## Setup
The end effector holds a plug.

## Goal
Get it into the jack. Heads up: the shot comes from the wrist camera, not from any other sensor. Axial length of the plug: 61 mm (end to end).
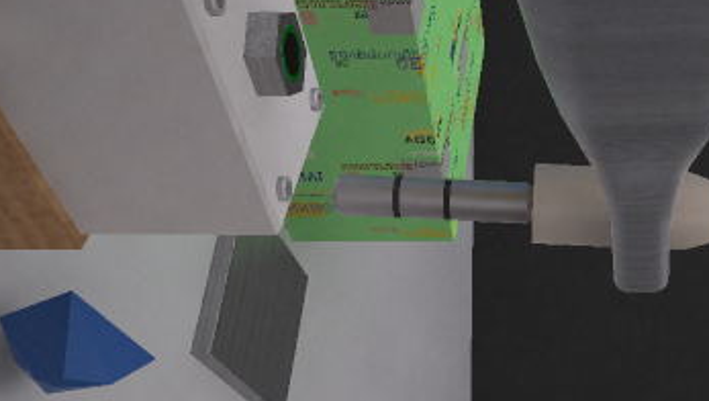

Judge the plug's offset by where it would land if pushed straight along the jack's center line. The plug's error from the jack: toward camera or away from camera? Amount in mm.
Toward camera, 9 mm.

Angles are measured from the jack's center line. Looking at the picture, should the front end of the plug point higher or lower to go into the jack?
lower

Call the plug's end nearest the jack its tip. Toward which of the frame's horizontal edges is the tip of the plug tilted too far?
Toward the top edge

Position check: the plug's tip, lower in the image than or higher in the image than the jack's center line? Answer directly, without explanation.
lower

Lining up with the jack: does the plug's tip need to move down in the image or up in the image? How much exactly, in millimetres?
up, 21 mm
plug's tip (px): (336, 194)
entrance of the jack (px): (291, 53)
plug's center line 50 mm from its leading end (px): (661, 209)
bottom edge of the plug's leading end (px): (336, 208)
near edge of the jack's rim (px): (283, 51)
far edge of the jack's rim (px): (299, 55)
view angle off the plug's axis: 76 degrees
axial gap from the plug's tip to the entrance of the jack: 9 mm
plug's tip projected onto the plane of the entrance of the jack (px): (277, 193)
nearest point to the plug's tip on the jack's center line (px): (347, 54)
